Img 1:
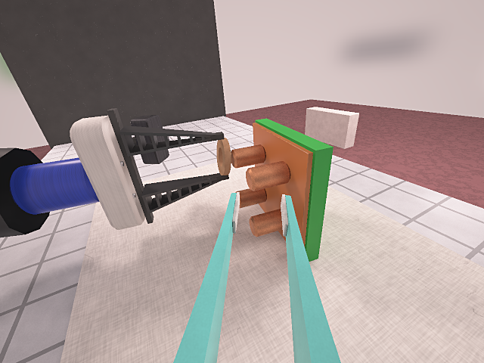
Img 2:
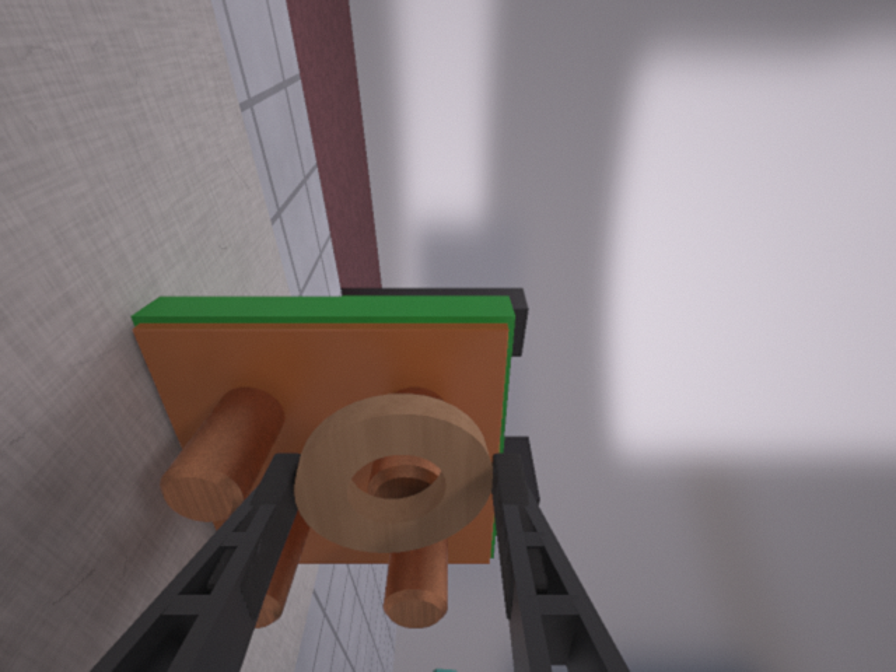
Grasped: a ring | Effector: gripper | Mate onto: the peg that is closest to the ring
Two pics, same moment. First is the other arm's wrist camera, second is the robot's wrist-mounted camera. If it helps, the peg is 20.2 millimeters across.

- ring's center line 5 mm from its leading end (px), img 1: (221, 156)
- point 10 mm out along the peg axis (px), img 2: (403, 537)
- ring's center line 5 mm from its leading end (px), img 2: (397, 485)
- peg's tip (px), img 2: (407, 500)
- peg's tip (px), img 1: (232, 159)
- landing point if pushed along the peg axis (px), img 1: (228, 156)
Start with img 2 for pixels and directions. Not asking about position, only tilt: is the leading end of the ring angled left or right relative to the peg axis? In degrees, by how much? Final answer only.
left, 8°
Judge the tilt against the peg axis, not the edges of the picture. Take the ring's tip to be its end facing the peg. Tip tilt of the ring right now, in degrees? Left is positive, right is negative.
+8°
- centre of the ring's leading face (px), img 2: (396, 467)
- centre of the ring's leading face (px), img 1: (226, 156)
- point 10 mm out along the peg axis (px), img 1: (223, 161)
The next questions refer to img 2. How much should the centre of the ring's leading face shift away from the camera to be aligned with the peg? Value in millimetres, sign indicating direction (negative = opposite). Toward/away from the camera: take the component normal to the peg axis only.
14.2
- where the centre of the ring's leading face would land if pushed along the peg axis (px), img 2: (397, 457)
